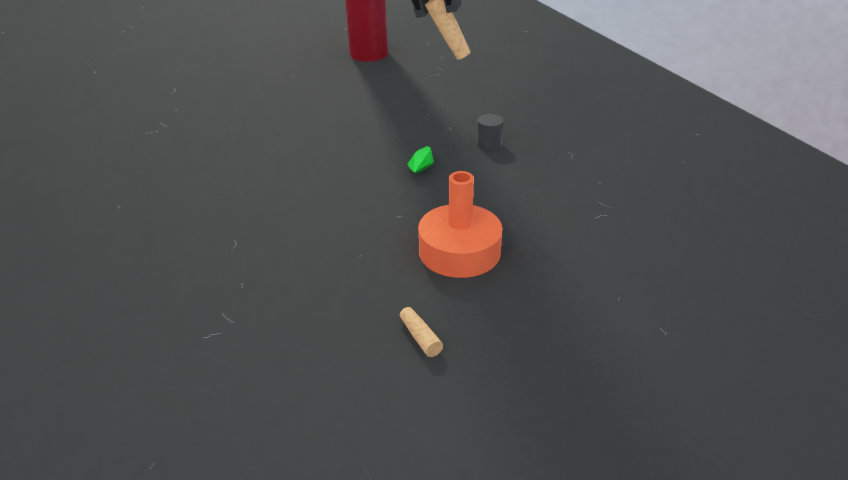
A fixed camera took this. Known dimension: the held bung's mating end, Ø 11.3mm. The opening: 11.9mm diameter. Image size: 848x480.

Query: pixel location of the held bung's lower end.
(463, 55)

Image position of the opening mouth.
(461, 177)

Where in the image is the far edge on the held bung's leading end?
(464, 53)

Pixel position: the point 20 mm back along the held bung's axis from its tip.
(447, 25)

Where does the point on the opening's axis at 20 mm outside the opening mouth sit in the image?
(462, 151)

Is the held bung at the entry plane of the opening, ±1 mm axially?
No

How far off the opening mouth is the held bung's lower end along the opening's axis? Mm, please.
84.8 mm

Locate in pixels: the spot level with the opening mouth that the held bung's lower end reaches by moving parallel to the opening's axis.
(461, 176)

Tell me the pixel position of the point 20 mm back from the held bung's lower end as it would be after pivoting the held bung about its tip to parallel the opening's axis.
(464, 22)

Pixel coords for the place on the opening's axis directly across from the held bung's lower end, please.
(464, 56)

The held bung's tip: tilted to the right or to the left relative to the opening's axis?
Right

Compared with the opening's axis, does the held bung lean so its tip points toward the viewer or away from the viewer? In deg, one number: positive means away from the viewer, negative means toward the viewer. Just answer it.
-8

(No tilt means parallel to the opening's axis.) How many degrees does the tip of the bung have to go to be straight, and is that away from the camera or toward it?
8°, away from the camera

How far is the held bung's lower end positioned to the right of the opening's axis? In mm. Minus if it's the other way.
-0.3

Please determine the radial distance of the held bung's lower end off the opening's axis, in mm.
1.1
